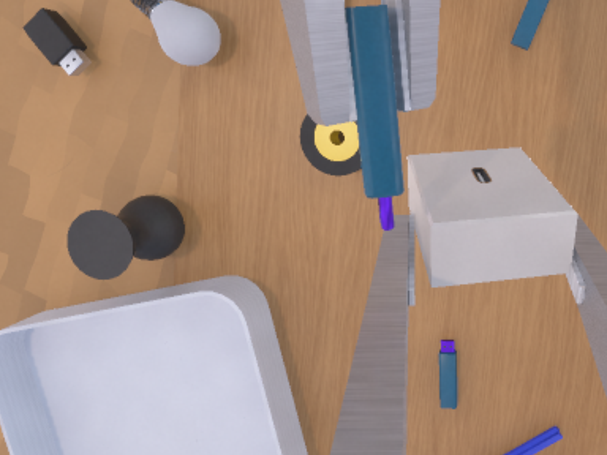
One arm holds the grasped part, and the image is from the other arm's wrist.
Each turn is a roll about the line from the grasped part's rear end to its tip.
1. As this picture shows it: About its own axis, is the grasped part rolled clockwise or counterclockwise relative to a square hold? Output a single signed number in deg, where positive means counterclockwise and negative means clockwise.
-26.5
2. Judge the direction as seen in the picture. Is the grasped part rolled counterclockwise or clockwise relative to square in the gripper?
Clockwise
